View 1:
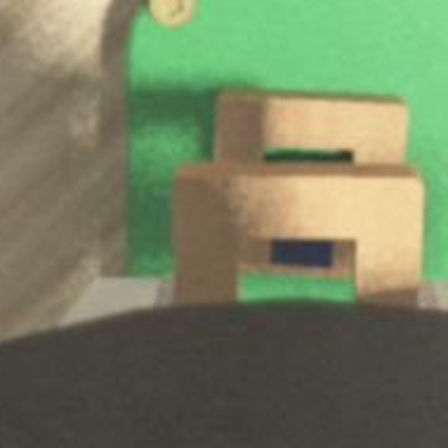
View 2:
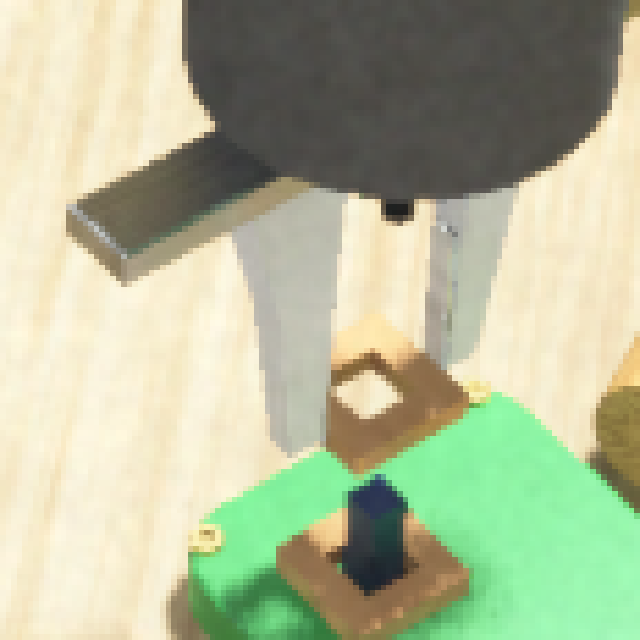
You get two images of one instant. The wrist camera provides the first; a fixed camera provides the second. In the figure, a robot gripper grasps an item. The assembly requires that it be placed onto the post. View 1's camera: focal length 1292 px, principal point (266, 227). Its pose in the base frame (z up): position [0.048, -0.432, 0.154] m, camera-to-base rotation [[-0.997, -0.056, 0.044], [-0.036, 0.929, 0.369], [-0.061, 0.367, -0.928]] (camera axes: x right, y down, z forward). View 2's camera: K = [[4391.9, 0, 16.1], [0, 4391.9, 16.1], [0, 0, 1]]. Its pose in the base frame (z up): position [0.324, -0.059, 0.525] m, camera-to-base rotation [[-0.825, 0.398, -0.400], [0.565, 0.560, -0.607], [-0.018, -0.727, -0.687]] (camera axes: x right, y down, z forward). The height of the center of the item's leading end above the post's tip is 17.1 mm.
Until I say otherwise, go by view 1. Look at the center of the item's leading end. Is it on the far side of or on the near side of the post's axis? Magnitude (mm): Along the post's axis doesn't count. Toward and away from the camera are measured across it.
near side, 3.4 mm

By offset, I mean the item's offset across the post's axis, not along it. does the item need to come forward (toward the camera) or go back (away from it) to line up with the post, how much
back, 3.4 mm

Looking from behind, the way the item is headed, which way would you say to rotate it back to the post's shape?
Clockwise.

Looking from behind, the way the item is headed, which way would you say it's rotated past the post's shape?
Counterclockwise.

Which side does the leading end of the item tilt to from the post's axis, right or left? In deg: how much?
left, 2.0 degrees

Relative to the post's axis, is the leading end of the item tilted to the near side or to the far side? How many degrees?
far side, 1.4 degrees

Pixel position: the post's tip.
(302, 238)

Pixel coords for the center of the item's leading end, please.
(296, 273)

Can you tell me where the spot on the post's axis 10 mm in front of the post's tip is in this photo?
(298, 277)

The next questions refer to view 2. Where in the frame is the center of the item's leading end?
(366, 404)

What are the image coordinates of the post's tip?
(377, 496)

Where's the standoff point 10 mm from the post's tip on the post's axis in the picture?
(379, 451)

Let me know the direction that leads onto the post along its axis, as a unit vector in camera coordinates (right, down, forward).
[0.02, 0.73, 0.69]

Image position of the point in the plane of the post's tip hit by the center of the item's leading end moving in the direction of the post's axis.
(362, 482)

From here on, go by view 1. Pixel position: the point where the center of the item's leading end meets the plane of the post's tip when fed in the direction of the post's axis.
(303, 207)

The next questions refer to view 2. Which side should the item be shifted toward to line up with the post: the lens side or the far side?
the lens side

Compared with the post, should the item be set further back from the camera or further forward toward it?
Further forward

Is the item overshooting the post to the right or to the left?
left

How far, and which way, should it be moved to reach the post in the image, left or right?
2.3 mm right
